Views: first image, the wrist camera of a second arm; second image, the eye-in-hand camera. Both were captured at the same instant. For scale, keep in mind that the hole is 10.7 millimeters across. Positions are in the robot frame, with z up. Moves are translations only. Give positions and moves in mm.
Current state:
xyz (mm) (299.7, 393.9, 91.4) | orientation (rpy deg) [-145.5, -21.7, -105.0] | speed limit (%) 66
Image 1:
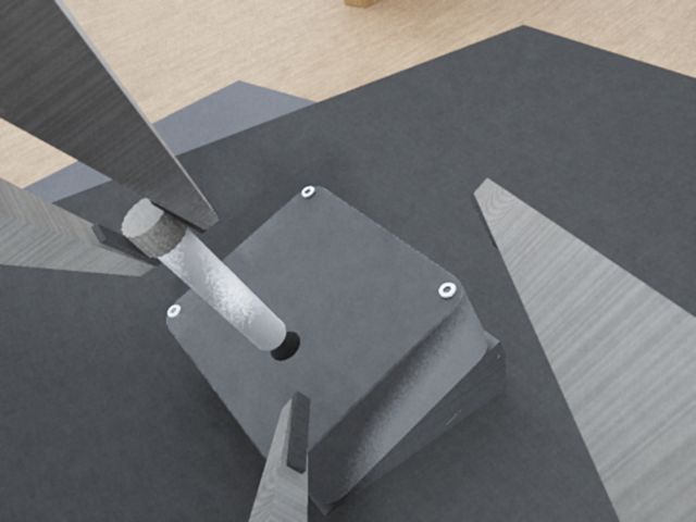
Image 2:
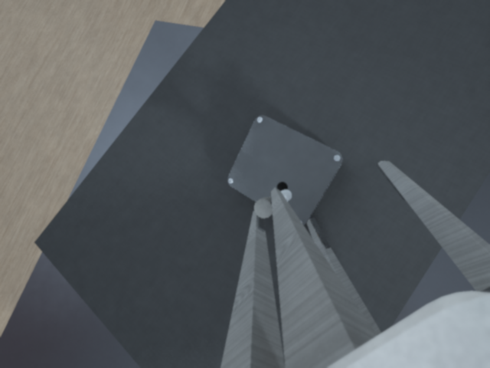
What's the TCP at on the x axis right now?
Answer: 299.7 mm
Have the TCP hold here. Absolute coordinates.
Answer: (299.7, 393.9, 91.4)
